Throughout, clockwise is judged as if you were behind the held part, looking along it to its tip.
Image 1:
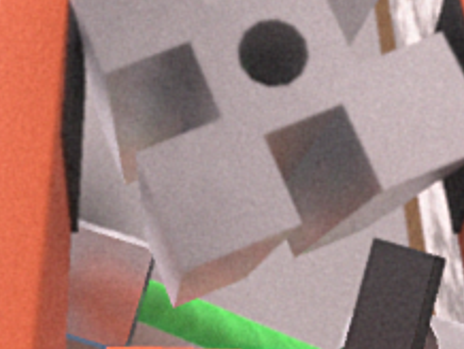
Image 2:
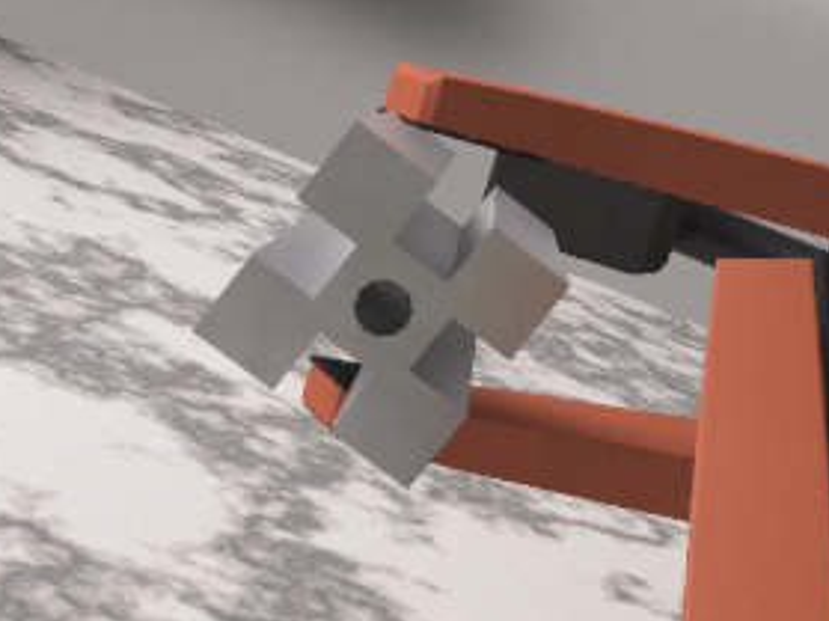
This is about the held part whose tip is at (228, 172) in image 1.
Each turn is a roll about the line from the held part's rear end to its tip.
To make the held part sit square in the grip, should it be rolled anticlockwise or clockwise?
clockwise
